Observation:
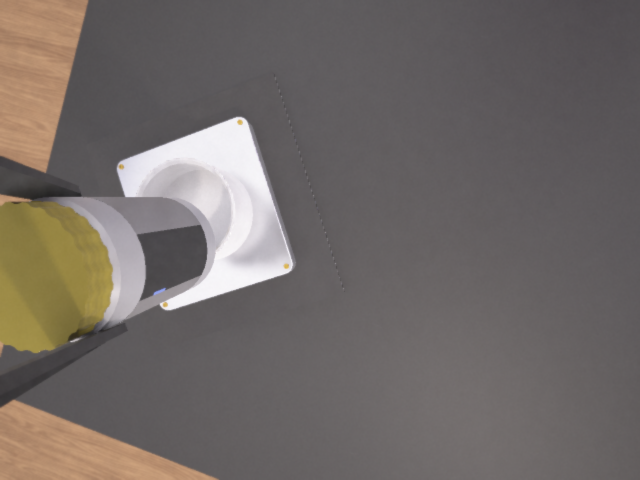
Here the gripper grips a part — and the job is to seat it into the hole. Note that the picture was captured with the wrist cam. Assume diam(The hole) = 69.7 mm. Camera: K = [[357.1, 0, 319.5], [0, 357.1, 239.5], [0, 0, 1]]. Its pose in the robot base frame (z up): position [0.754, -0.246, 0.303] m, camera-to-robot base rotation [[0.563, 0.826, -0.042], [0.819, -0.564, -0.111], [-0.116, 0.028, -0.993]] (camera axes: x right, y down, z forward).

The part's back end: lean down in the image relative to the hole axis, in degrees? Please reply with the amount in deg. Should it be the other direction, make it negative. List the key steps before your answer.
Leading end at [173, 244]
50 mm back along its center line: [114, 258]
If it were straight, that would be at [120, 249]
The difference has a component of 9.3 px down in the image
At about 2.01 px/mm, that's 9.3 / 2.01 = 4.6 mm
Its back end leans asin(4.6 / 50) = 5° that way, so its leading end points up in the image
So: 5
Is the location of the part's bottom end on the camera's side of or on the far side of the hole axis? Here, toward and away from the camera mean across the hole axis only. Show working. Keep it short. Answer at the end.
Leading end at [173, 244], hole at [183, 211]
Gap along the axis ≈ 28.6 mm
Pushed straight in, it lands at [194, 243]
Its miss has a component of 11.0 px towards the camera
Scale that way ≈ 1.33 px/mm
Offset = 11.0 / 1.33 = 8.3 mm
So: camera's side
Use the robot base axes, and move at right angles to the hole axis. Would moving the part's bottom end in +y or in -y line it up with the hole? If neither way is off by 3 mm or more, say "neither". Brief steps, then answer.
Move down in the image ≈ -22.4 mm, along [0.82, -0.58, 0.00]
Move away from the camera ≈ 8.3 mm, along [-0.58, -0.82, 0.00]
y: -22.4 × -0.58 + 8.3 × -0.82 = 6.2 mm
So: +y
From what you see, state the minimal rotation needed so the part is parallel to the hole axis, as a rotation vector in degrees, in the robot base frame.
[-6, -2, 0]
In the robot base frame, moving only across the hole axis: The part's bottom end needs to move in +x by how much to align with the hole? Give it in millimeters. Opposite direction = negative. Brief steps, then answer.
Move down in the image ≈ -22.4 mm, along [0.82, -0.58, 0.00]
Move away from the camera ≈ 8.3 mm, along [-0.58, -0.82, 0.00]
x: -22.4 × 0.82 + 8.3 × -0.58 = -23.2 mm
So: -23.2
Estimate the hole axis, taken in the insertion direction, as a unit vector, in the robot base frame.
[0.00, 0.00, -1.00]
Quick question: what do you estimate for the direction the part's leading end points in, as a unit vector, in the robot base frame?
[-0.03, 0.11, -0.99]
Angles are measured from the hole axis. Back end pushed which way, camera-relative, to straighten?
Toward the camera.
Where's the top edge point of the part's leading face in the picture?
[170, 200]
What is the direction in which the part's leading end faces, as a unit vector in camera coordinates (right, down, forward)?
[0.19, -0.12, 0.98]
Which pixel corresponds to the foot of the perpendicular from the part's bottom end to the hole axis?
[160, 209]
